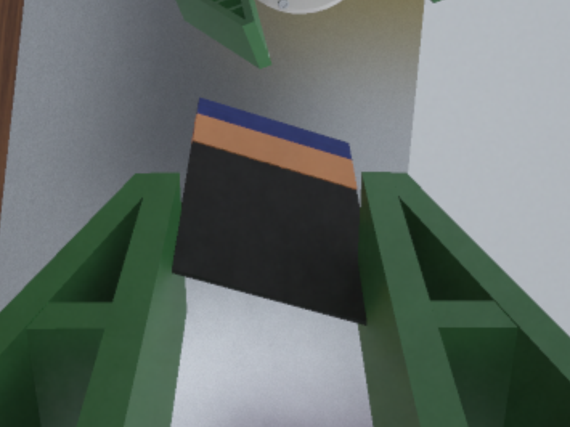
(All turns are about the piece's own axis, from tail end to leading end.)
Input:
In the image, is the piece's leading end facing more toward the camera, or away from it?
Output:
away

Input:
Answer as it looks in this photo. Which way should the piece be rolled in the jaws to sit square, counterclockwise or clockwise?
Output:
counterclockwise
